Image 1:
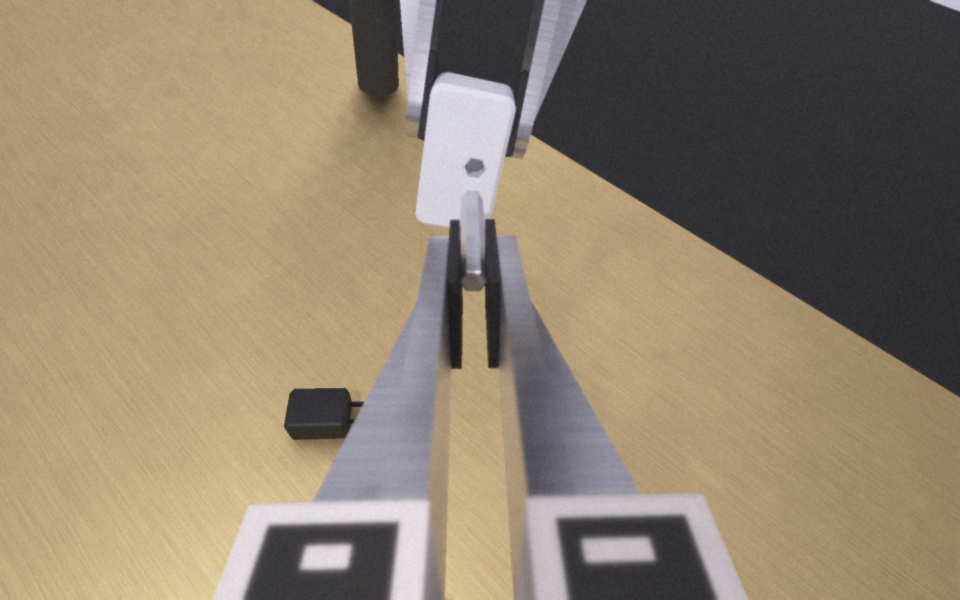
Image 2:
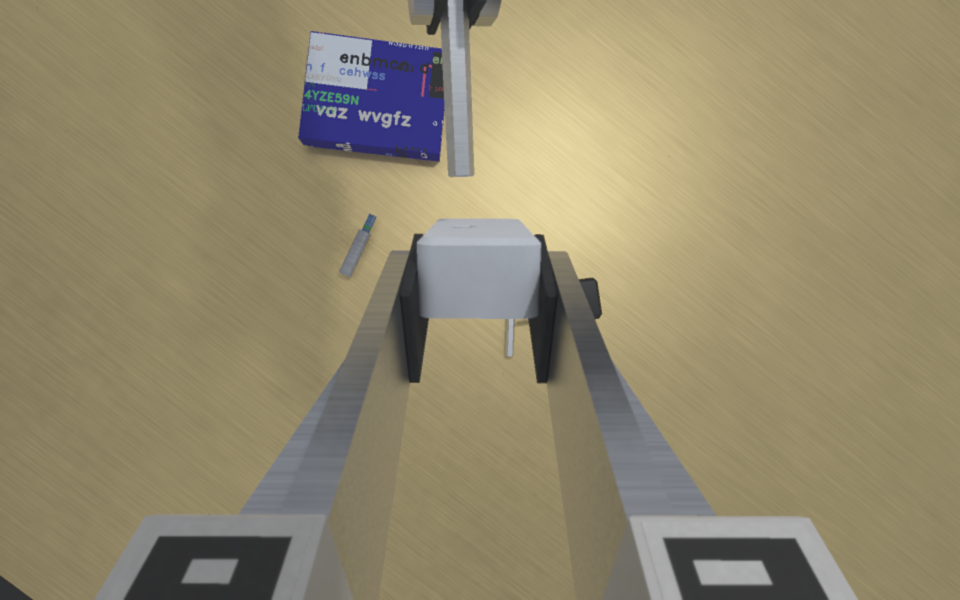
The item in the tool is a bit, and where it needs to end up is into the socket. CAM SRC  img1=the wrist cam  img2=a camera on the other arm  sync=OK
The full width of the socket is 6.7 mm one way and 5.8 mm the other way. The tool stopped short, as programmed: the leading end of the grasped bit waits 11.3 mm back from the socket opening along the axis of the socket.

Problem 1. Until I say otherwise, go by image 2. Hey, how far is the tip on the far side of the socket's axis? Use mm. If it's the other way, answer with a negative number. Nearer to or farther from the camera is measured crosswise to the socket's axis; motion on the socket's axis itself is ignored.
4.6
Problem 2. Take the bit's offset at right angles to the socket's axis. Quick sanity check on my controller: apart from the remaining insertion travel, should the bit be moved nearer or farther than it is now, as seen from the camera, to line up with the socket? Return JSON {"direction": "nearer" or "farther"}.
{"direction": "nearer"}
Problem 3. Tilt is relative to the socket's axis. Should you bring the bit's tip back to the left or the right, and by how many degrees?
The left, 2°
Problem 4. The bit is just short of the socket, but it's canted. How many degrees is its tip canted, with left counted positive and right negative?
-2°
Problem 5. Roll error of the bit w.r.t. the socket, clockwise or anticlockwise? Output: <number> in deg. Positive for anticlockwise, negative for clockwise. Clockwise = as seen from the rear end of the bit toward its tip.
9
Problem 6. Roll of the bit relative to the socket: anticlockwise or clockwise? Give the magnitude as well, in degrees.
Anticlockwise, 9 degrees
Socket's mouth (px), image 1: (475, 169)
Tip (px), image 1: (471, 198)
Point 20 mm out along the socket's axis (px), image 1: (473, 196)
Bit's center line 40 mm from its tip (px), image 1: (473, 274)
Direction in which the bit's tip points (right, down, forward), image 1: [-0.02, -0.60, 0.80]
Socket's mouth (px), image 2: (461, 226)
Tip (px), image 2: (461, 176)
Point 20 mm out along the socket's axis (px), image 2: (461, 137)
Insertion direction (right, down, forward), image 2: [0.00, 0.97, 0.25]
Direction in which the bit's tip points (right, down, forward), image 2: [0.03, 0.97, 0.25]
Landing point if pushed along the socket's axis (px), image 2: (461, 224)
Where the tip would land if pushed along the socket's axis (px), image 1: (473, 183)
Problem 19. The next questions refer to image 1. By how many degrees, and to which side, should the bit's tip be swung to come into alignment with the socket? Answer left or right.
2 degrees, right
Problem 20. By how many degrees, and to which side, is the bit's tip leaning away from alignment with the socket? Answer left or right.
2 degrees, left
